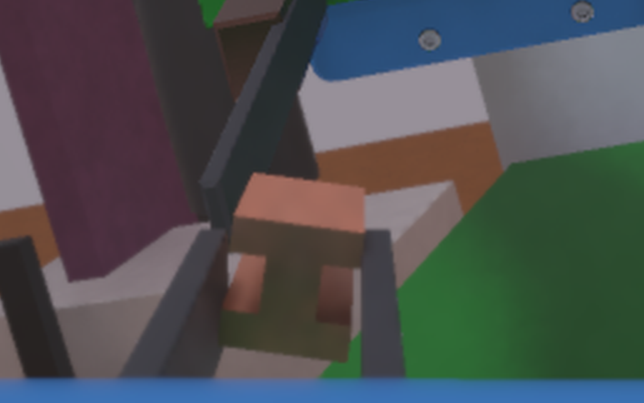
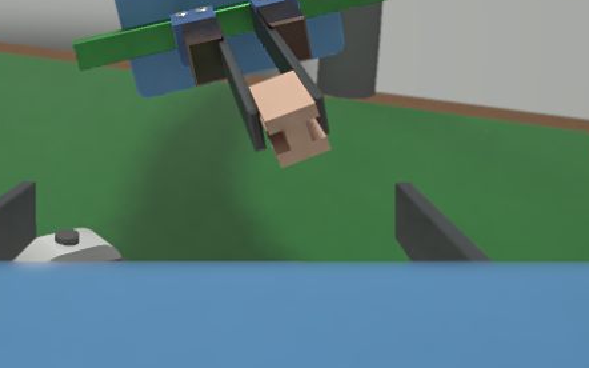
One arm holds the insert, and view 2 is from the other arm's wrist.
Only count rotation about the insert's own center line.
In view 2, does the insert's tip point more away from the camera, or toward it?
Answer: toward
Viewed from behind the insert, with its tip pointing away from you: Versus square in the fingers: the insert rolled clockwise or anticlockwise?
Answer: clockwise
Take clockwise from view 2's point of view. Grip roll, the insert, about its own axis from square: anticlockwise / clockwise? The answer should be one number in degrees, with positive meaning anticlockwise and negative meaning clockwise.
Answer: 8
